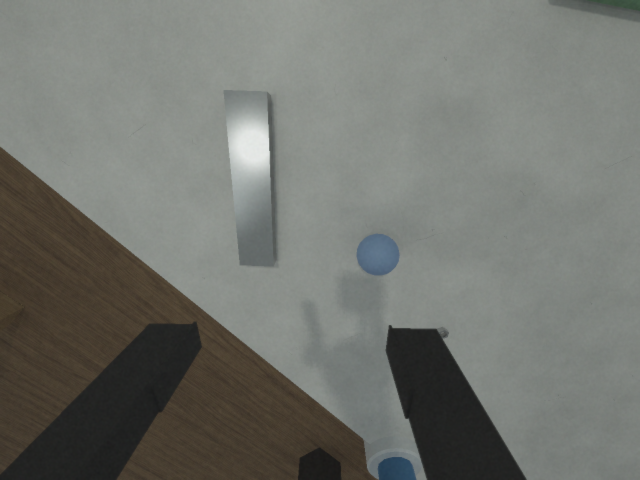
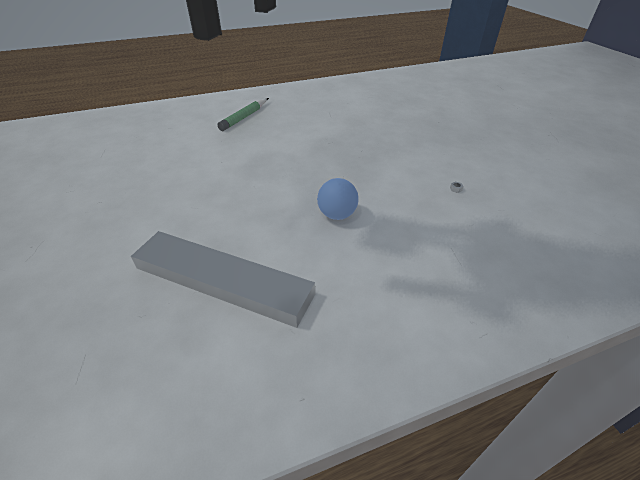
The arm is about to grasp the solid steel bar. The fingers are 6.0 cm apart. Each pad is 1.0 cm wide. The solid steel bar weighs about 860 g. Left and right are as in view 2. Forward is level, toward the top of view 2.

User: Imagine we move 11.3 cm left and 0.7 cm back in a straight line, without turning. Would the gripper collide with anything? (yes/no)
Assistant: no
